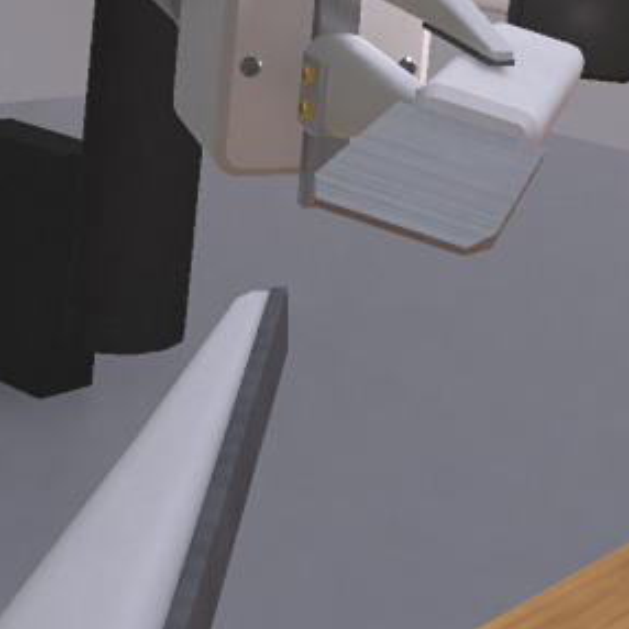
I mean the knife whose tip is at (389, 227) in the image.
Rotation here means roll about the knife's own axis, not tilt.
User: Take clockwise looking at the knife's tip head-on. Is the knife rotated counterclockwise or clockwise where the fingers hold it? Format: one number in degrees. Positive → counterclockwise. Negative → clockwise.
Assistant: -12

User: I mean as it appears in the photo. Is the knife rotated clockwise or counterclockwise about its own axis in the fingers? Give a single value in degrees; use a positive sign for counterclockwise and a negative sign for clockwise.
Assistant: -12

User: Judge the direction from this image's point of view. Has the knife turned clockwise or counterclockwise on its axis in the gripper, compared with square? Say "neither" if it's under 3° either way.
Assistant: clockwise
